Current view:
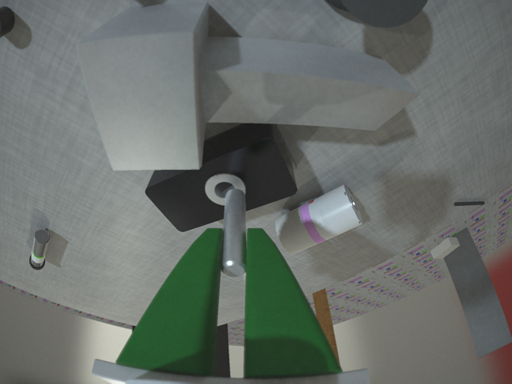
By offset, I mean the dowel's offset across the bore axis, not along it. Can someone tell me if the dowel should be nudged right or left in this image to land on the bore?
It should be nudged left.

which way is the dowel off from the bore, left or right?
right

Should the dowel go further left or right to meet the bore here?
left

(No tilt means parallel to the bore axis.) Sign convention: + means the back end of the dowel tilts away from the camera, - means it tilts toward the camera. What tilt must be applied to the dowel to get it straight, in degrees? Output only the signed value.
+2.9

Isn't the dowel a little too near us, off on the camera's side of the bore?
Yes

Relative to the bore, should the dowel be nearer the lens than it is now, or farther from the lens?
Farther

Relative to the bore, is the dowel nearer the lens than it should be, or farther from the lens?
Nearer
